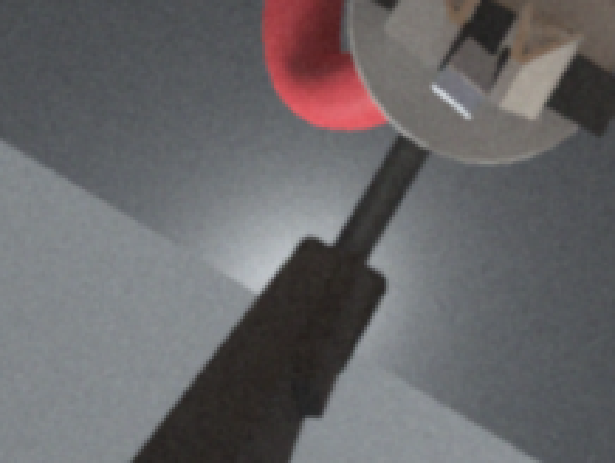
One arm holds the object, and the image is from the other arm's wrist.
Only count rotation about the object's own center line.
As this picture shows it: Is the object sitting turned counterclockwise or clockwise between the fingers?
clockwise
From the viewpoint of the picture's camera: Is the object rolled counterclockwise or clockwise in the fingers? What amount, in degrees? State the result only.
9° clockwise
